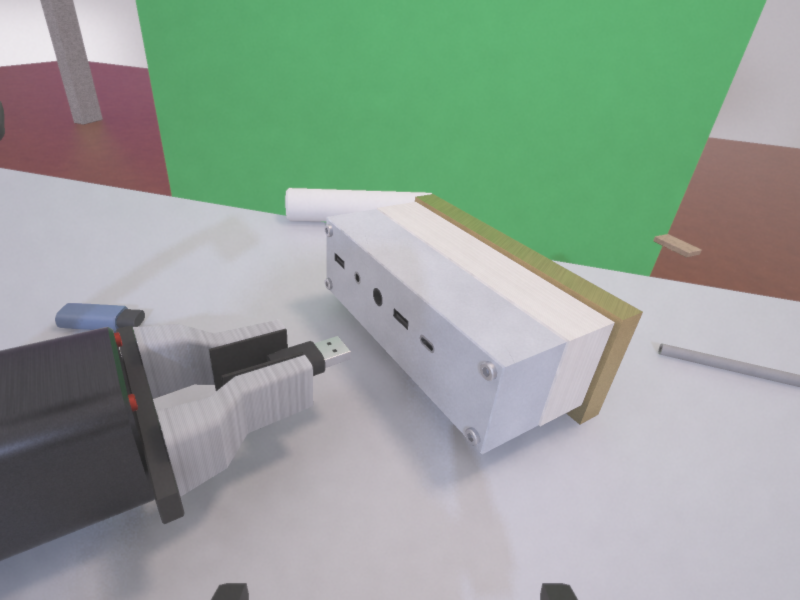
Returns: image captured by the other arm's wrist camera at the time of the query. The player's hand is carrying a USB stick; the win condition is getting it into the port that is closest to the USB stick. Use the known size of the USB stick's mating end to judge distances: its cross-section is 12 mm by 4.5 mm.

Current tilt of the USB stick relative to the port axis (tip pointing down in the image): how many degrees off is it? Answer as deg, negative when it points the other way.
-1
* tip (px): (344, 347)
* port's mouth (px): (400, 318)
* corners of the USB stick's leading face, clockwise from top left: (337, 335), (351, 351), (350, 359), (337, 343)
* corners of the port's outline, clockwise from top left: (393, 307), (408, 321), (407, 330), (393, 316)
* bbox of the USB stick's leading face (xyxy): [337, 335, 351, 359]
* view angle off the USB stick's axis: 69°
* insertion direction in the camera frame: [0.84, -0.23, 0.48]
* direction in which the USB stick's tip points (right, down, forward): [0.84, -0.25, 0.47]
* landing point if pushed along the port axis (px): (402, 329)
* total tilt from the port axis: 1°
